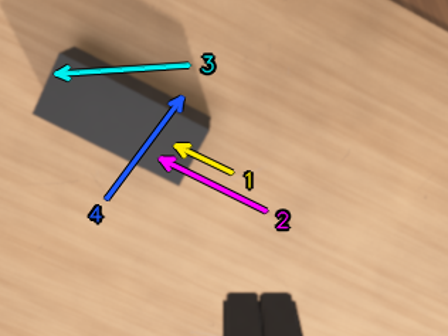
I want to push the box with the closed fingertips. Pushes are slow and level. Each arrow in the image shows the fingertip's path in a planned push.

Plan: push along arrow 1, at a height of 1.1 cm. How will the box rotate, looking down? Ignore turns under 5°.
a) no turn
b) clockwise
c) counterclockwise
a
